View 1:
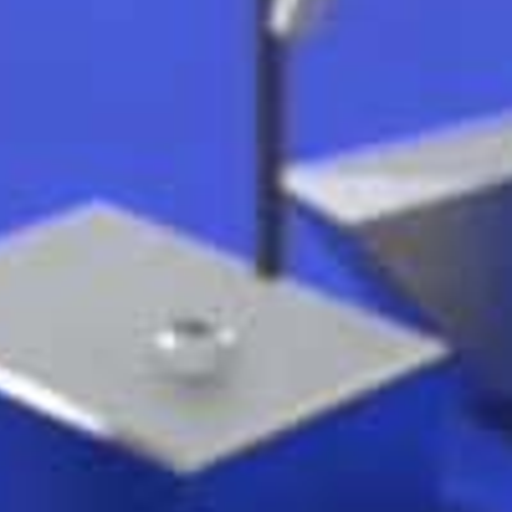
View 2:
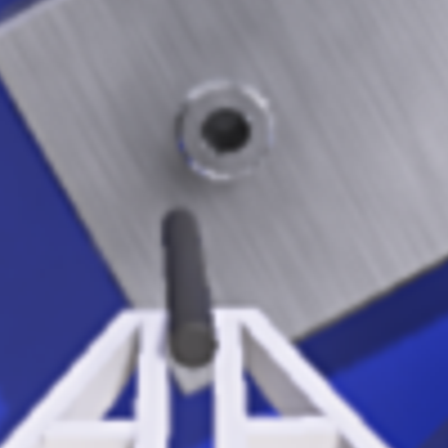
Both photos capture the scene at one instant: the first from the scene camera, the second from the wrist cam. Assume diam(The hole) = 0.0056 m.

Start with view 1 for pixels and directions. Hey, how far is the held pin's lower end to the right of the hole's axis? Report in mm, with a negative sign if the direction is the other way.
10.2
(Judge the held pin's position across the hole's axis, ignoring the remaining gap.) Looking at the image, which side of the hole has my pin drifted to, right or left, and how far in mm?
Right, 10.2 mm
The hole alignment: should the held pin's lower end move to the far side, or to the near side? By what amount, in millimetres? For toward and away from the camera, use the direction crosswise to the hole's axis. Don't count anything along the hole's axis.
Far side, 2.4 mm
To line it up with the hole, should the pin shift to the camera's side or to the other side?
the other side
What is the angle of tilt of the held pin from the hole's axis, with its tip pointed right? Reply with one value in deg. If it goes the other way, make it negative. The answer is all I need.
1
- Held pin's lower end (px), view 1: (269, 277)
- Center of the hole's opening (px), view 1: (193, 326)
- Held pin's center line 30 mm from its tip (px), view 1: (268, 61)
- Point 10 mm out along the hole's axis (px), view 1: (193, 259)
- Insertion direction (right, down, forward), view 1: [-0.02, 0.84, 0.54]
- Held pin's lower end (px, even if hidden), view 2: (179, 225)
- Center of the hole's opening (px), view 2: (225, 131)
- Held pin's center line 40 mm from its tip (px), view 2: (191, 324)
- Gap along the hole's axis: 8.7 mm
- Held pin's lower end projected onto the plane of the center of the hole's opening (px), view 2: (179, 208)
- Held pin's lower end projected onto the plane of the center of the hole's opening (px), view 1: (268, 335)
